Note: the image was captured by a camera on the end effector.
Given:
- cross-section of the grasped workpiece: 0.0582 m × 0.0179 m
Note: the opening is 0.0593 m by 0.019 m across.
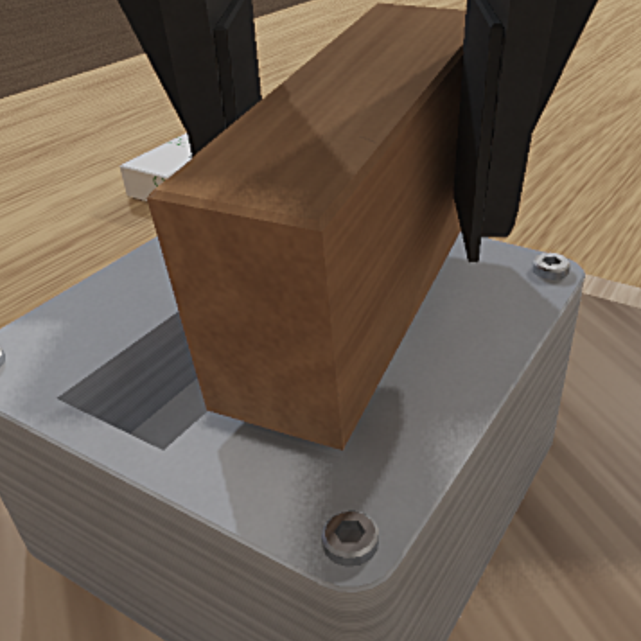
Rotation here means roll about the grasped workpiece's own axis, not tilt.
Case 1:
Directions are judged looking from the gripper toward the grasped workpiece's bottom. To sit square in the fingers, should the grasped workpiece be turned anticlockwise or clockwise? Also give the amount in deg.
Anticlockwise, 22°
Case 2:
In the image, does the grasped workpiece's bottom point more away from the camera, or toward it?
Away
